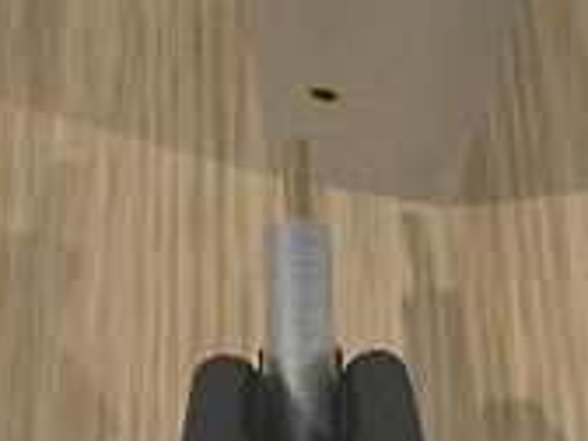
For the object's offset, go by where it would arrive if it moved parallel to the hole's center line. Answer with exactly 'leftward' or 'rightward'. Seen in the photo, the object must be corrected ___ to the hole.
rightward
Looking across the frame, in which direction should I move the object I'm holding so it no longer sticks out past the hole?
To the right.
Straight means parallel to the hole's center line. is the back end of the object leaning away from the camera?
no
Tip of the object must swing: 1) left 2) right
2
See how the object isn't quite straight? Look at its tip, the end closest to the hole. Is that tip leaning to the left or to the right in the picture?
Left
